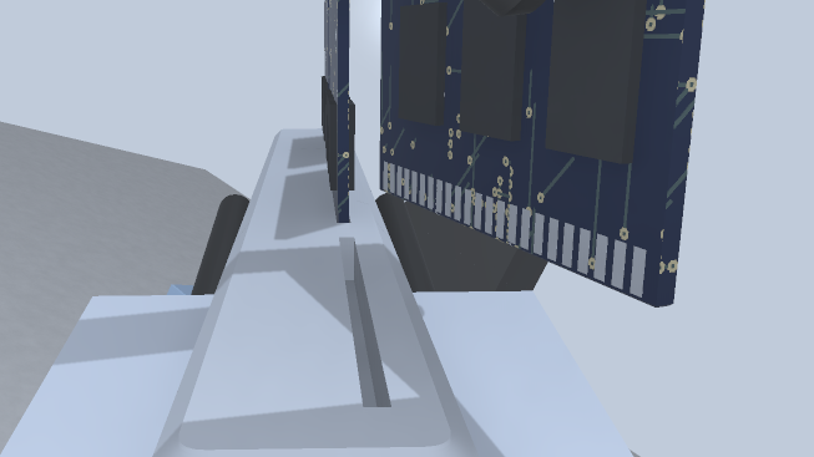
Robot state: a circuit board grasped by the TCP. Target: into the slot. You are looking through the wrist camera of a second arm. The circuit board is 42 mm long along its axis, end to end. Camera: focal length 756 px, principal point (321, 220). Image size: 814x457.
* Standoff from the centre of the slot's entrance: 6.7 mm
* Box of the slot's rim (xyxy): [338, 237, 391, 406]
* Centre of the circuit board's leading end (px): (484, 231)
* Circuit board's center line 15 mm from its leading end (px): (491, 80)
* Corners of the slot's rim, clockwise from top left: (338, 237), (354, 237), (391, 406), (363, 406)
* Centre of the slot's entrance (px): (357, 296)
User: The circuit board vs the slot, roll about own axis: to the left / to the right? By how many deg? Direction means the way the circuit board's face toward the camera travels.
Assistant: Right, 19 deg
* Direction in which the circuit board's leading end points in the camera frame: [0.01, 0.97, 0.23]
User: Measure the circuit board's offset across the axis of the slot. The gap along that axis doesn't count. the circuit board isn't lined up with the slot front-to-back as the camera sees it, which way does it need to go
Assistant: forward, toward the camera
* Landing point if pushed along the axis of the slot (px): (481, 295)
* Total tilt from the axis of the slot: 0 deg
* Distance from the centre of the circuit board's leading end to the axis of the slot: 12.8 mm
